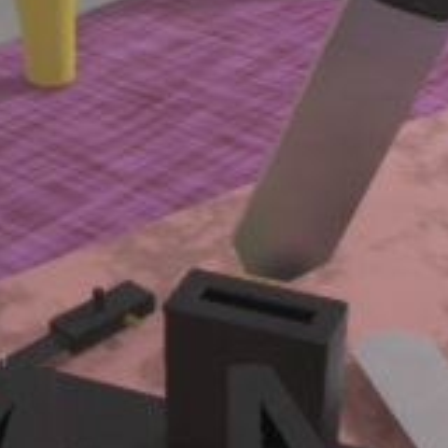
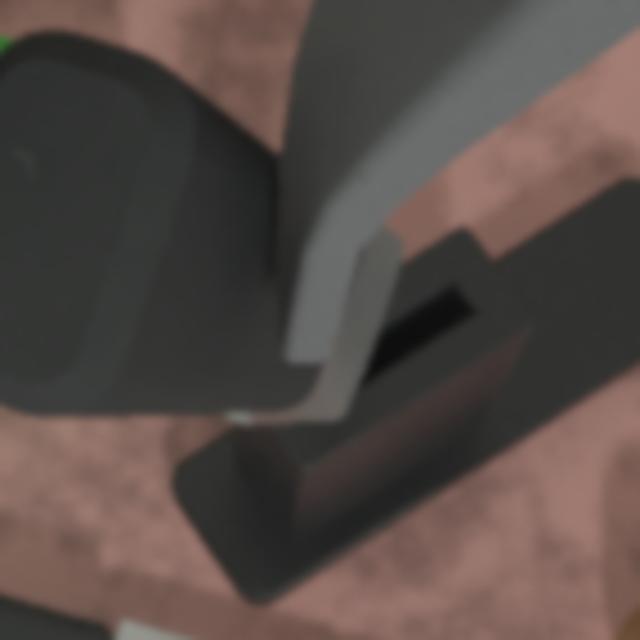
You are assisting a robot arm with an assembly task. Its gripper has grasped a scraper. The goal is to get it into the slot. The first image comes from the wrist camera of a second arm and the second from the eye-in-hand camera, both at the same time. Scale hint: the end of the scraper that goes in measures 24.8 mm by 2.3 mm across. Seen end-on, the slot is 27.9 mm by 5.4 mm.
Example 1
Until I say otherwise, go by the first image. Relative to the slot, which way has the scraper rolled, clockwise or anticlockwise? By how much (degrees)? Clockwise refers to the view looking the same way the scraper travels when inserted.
35° anticlockwise

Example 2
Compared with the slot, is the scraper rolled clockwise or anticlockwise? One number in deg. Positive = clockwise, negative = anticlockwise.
-35
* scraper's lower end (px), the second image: (373, 331)
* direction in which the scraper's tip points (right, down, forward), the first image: [-0.38, 0.77, 0.51]
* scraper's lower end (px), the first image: (266, 277)
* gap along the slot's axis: 8 mm

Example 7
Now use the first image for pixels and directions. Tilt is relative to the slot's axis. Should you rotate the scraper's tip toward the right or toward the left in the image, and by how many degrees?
Toward the right, 21°

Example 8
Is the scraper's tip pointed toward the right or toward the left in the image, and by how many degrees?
Toward the left, 21°
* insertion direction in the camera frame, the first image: [-0.02, 0.83, 0.55]
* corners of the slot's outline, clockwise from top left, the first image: (205, 285), (315, 309), (308, 322), (197, 296)
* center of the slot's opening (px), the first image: (256, 303)

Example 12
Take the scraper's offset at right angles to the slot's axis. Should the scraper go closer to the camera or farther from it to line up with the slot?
Farther
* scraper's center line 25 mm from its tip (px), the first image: (310, 189)
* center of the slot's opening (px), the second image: (385, 345)

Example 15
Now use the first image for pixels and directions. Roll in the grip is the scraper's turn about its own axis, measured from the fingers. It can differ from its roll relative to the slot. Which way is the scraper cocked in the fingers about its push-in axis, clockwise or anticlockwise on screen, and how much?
clockwise, 20°

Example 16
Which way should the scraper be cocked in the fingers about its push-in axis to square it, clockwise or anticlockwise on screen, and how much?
anticlockwise, 20°
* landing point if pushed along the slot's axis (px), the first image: (265, 306)

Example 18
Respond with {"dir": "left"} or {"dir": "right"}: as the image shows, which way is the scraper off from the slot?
{"dir": "right"}

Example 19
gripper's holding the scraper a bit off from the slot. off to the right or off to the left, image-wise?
to the right
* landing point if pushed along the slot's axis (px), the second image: (368, 351)
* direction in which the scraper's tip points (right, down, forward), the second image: [0.29, -0.09, 0.95]
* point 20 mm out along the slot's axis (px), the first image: (258, 230)

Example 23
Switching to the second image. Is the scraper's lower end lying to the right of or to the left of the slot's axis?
left

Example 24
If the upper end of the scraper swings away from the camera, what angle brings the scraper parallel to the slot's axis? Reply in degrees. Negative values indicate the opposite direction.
20

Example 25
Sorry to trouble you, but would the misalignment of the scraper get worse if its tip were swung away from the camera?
Yes
